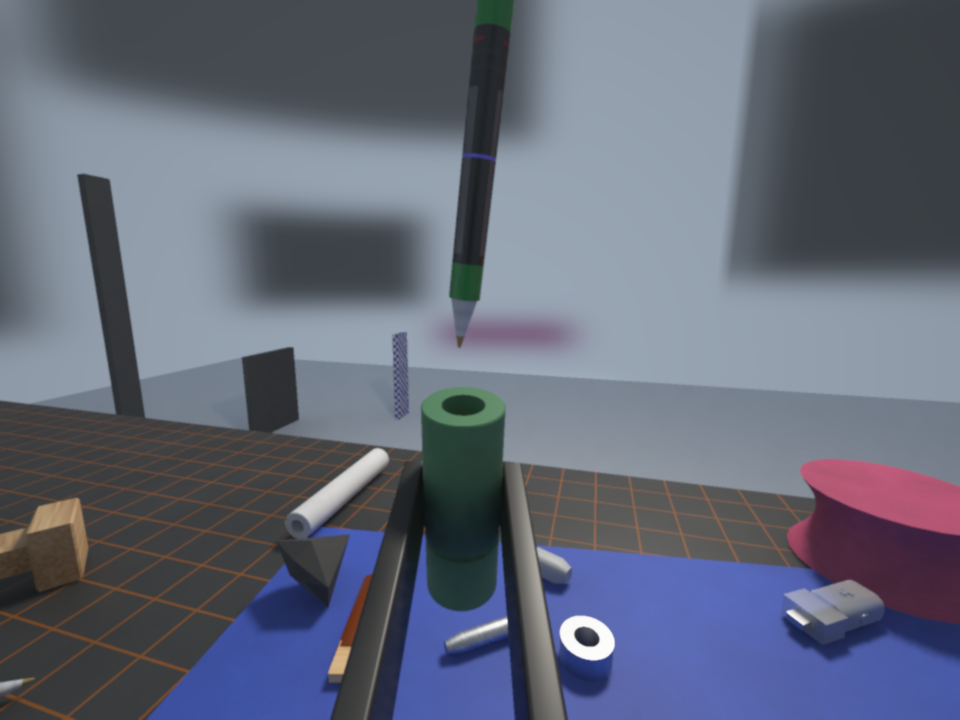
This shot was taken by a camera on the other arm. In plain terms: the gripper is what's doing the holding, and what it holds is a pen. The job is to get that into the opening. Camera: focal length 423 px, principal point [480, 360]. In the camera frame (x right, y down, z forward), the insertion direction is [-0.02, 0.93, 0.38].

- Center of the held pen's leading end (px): [459, 347]
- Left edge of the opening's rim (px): [441, 404]
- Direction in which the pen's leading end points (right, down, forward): [-0.12, 0.95, 0.29]
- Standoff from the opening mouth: 16 mm
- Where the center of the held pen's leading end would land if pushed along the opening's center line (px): [459, 403]
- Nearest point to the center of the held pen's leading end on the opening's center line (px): [463, 348]
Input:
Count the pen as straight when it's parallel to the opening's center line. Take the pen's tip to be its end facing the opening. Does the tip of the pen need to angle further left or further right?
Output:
Further right
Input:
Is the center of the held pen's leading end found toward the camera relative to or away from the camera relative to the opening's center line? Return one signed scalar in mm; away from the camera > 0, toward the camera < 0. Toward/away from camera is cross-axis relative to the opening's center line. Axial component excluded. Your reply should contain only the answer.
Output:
+1
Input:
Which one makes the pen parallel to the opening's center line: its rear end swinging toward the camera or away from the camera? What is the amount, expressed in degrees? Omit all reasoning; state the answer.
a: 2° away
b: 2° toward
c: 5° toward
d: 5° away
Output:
c
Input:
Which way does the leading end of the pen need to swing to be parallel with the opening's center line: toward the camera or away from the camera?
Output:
Away
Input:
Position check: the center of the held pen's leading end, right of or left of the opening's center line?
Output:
Left
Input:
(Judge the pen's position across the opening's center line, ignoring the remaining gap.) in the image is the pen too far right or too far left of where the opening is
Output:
too far left
